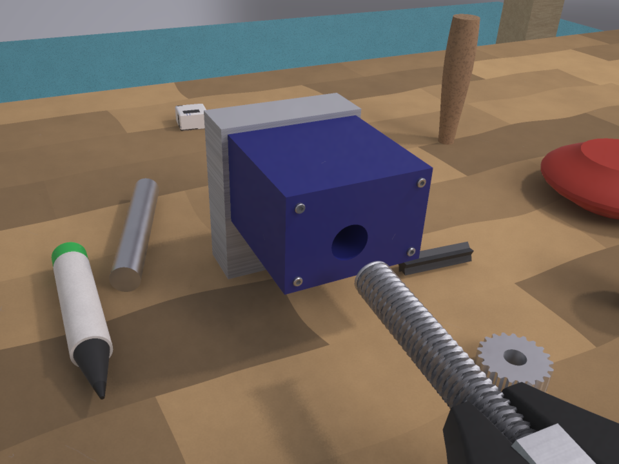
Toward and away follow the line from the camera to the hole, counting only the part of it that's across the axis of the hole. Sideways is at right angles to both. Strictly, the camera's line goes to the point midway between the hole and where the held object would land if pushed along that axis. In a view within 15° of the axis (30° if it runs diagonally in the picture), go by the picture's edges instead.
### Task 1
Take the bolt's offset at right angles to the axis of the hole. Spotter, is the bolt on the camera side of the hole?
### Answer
No
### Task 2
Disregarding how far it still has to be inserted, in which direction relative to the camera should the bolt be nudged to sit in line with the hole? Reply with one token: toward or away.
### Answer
toward
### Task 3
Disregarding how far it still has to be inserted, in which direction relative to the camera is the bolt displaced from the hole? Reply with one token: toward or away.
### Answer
away
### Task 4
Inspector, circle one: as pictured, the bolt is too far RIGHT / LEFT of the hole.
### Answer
Left
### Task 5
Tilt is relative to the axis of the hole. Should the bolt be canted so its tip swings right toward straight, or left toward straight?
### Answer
Left
